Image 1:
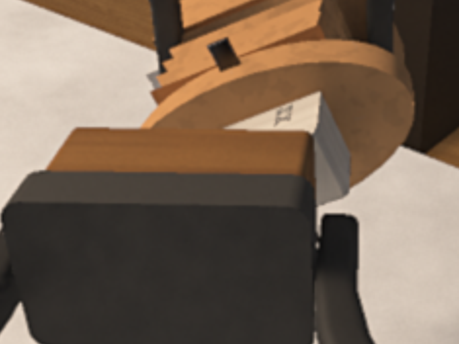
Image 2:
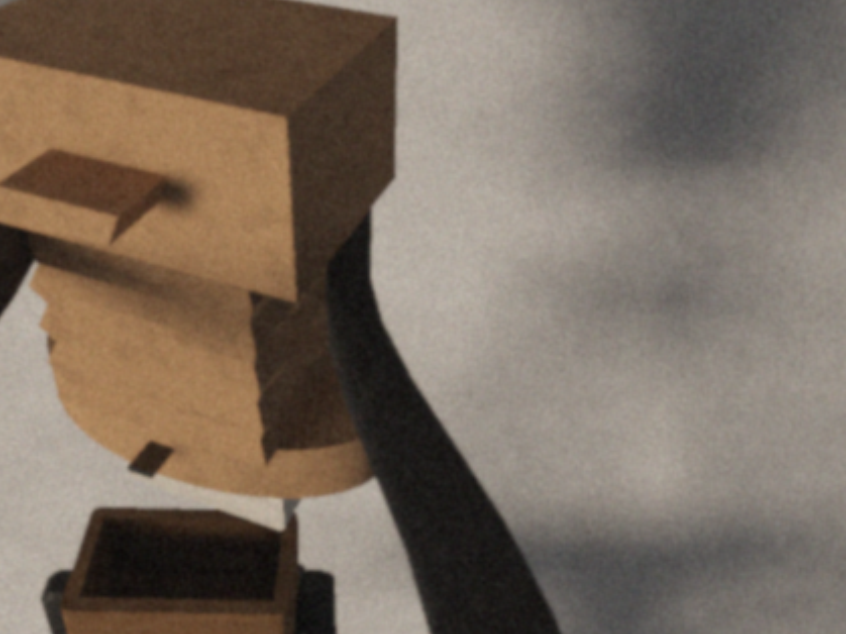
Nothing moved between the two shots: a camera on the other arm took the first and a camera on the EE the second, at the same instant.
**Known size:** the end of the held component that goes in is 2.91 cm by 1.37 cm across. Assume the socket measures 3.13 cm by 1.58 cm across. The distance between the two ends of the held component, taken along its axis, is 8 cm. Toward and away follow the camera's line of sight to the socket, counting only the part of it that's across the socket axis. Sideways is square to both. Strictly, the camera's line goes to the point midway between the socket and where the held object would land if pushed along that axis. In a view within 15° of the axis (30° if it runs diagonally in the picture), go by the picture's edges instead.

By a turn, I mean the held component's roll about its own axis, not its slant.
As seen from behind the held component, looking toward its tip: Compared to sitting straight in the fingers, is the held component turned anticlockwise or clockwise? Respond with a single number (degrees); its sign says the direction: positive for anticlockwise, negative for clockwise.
-22.2
